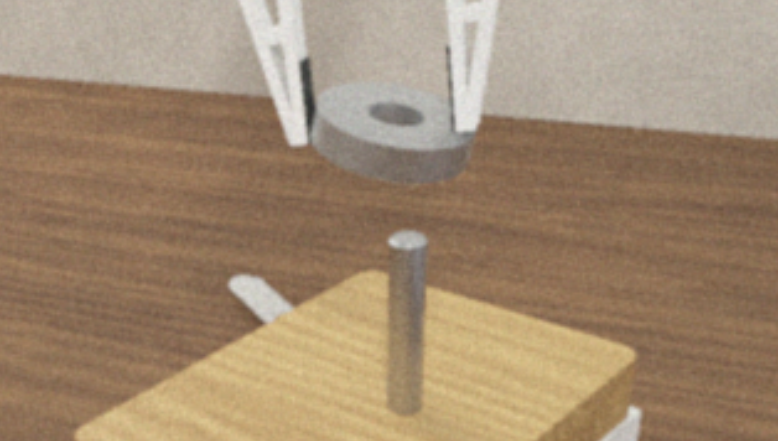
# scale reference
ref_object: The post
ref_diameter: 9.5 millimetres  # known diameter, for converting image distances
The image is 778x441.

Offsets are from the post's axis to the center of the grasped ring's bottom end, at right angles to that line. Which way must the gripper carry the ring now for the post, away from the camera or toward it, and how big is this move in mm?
Away from the camera, 7 mm.
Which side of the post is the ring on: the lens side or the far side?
the lens side
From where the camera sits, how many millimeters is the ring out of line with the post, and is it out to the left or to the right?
5 mm, to the left
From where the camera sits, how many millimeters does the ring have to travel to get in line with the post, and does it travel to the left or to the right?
5 mm, to the right
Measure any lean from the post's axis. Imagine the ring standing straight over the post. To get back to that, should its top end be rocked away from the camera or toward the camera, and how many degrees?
Away from the camera, 4.7 degrees.
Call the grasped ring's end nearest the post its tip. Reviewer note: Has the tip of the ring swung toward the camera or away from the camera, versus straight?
The tip has swung 4.7° away from the camera.
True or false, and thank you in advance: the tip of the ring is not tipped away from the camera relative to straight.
False
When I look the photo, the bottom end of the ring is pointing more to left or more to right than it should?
left
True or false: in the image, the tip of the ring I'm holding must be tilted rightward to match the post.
True
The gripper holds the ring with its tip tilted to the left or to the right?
The tip is tilted to the left.
